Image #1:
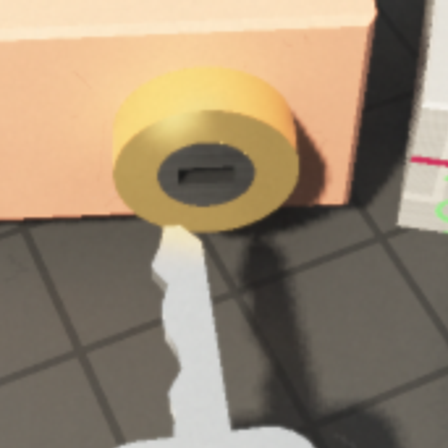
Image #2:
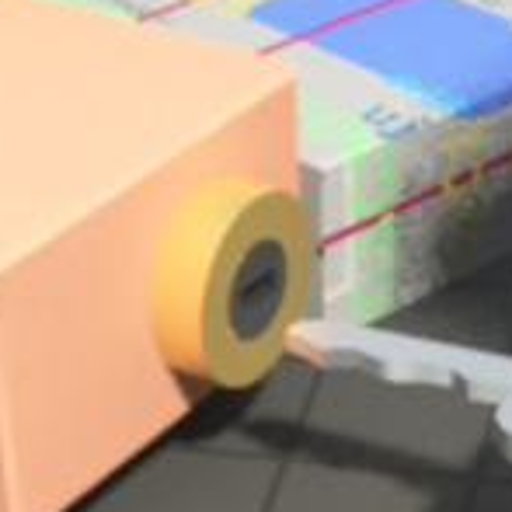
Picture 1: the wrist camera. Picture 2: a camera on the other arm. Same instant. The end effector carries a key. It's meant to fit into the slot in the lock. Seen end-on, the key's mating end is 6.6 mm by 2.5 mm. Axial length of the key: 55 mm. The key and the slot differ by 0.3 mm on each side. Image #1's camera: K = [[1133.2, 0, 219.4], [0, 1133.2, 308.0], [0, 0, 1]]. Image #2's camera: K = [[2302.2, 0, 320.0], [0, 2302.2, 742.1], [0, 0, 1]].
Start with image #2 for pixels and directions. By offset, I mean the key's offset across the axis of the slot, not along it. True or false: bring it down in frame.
False
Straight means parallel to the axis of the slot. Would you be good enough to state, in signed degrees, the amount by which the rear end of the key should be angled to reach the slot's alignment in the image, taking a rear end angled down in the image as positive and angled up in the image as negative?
+5°
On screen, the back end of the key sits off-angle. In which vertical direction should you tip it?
Down
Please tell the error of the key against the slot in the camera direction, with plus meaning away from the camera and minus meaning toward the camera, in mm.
-2.9 mm
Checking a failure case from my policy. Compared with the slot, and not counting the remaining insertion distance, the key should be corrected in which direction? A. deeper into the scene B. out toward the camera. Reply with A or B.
A
